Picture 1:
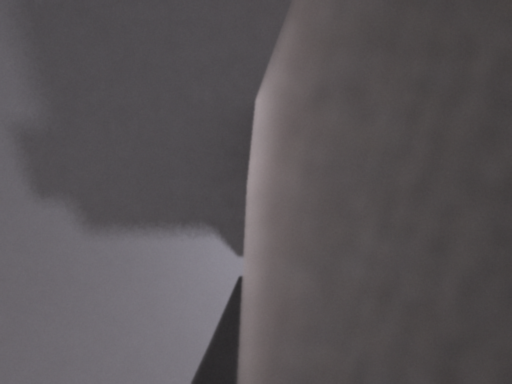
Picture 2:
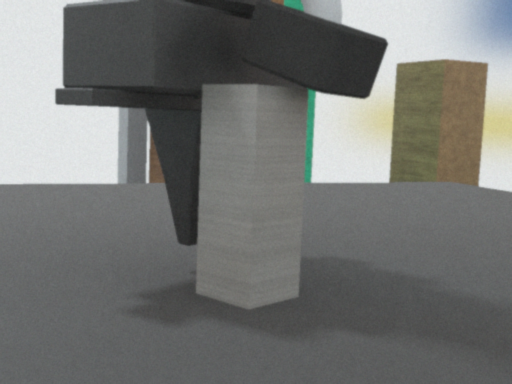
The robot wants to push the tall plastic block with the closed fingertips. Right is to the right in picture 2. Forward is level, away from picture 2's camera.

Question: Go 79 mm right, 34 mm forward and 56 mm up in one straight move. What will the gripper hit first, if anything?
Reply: Nothing
